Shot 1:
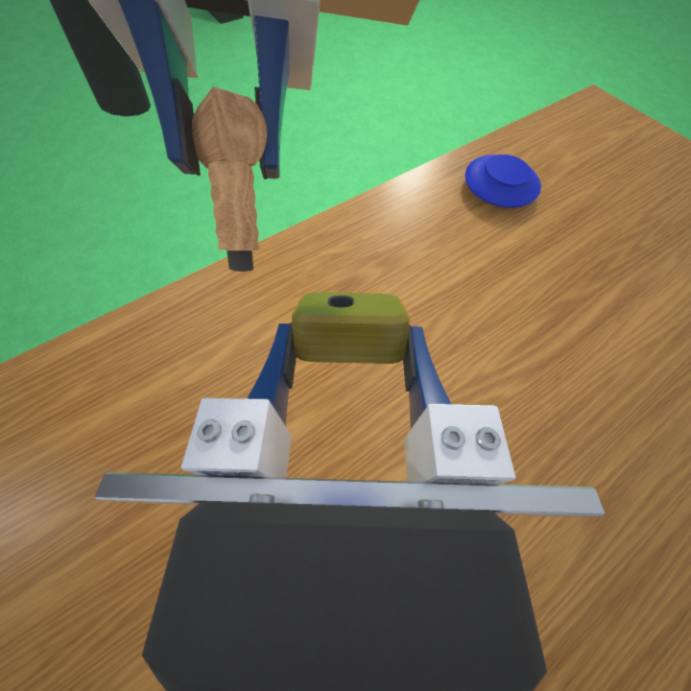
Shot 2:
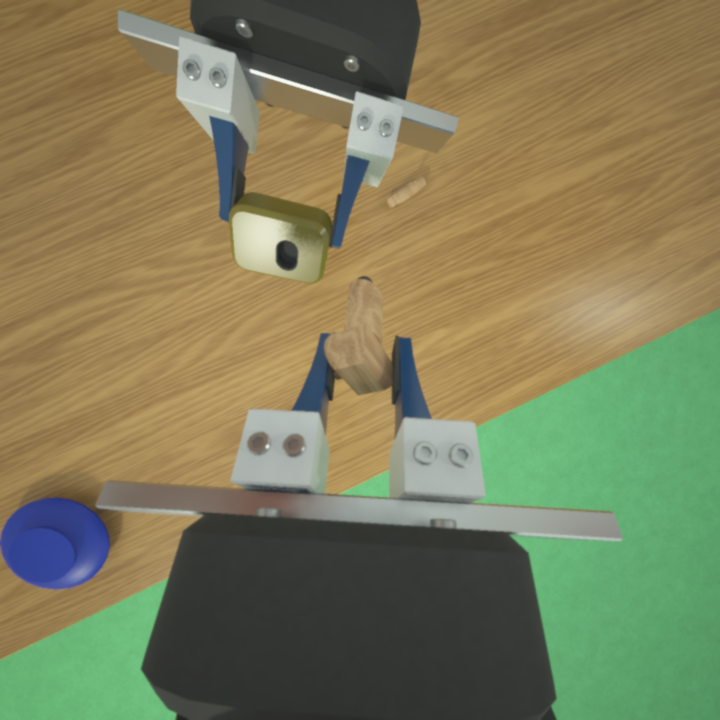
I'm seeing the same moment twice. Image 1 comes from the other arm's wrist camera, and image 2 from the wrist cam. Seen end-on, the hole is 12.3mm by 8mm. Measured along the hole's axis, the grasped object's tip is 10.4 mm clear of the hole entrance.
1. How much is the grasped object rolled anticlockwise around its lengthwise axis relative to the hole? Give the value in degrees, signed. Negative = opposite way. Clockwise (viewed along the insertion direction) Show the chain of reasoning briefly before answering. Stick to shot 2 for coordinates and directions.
Across its tip, its midline runs from (359, 288) to (373, 283)
Matched to the hole, that would run from (359, 284) to (373, 287)
So it's rolled about 39° anticlockwise
Answer: 39

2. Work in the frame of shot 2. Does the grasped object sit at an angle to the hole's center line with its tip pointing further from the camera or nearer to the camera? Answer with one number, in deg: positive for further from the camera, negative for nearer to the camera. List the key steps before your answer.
If it were straight, the grasped object would be seen about 32° from end-on
It's seen about 38° from end-on
Its tail end leans 38 - 32 = 6° further from the camera, so its tip points nearer to the camera
Answer: -6

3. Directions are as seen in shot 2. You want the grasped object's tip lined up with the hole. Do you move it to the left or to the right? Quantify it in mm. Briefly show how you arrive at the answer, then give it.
Tip at (366, 286), hole at (286, 256)
Gap along the axis ≈ 10.4 mm
Pushed straight in, it lands at (366, 272)
Its miss has a component of 81.8 px to the right
Scale that way ≈ 2.43 px/mm
Offset = 81.8 / 2.43 = 33.7 mm
Answer: left, 33.7 mm

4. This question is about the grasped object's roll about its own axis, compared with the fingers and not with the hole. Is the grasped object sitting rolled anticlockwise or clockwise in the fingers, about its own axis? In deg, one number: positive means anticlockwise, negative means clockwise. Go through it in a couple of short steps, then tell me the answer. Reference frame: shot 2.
Across its tip, its midline runs from (359, 288) to (373, 283)
Square in the fingers, that would run from (358, 285) to (374, 286)
So it's rolled about 28° anticlockwise
Answer: 28

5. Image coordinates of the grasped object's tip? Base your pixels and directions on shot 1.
(241, 269)

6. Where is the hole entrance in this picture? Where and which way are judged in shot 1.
(341, 301)

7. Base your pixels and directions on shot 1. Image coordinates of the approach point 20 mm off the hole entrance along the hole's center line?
(341, 241)

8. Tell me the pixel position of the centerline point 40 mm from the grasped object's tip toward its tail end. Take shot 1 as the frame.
(225, 126)

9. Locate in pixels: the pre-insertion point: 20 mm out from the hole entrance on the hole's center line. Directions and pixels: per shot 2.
(276, 282)

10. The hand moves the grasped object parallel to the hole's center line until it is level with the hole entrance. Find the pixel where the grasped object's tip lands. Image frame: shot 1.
(245, 299)
